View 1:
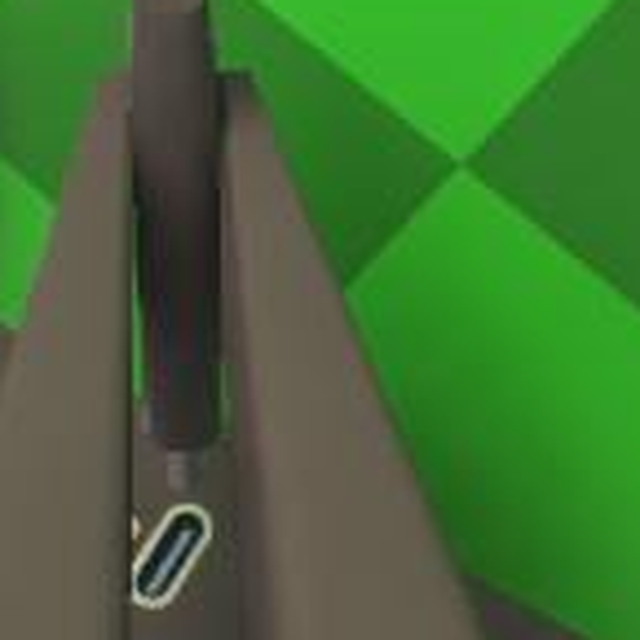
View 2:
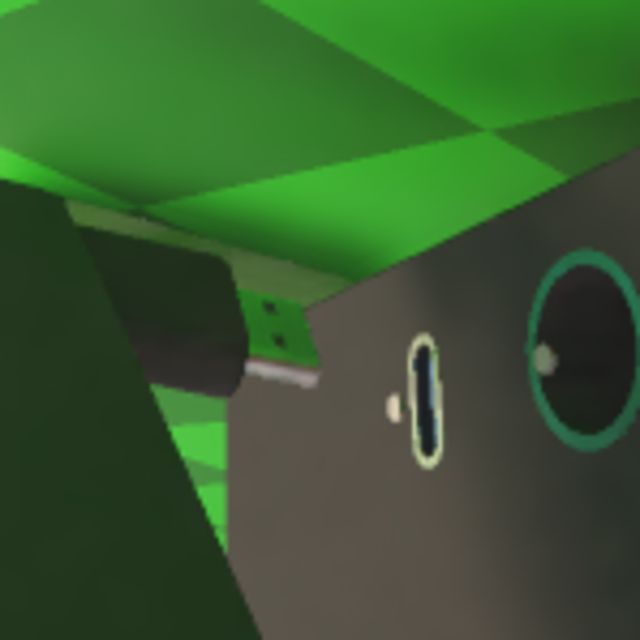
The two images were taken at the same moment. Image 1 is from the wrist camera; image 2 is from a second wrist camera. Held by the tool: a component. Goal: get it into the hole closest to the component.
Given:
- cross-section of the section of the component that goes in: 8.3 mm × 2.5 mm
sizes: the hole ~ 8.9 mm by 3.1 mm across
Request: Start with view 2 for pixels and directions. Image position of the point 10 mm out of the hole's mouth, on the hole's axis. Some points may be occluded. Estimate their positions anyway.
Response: [313, 377]

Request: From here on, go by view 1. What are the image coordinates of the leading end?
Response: [184, 450]

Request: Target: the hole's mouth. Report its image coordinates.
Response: [170, 554]

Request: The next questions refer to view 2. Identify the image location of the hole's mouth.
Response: [425, 399]

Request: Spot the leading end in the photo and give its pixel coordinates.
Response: [307, 343]

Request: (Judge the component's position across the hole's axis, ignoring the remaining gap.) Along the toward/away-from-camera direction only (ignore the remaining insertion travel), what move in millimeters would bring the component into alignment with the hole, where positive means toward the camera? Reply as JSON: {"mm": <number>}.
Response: {"mm": 0.7}

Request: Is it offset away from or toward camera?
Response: Away

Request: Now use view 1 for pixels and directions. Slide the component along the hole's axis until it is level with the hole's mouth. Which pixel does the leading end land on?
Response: [184, 530]

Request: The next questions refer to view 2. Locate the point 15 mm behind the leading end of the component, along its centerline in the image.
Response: [133, 306]

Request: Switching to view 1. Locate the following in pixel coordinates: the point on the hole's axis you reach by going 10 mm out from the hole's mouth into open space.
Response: [168, 477]

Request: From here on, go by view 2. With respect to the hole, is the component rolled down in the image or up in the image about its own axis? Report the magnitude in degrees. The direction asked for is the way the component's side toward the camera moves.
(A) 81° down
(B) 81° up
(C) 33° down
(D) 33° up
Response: D

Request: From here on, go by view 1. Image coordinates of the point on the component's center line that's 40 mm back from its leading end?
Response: [172, 70]

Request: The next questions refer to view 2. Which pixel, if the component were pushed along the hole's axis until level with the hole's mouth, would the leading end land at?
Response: [423, 367]

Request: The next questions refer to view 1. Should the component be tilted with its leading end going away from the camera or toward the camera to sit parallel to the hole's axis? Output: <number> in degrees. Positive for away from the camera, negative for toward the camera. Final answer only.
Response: 2

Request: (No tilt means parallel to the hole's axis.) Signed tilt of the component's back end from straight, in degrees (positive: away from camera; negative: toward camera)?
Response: +2°
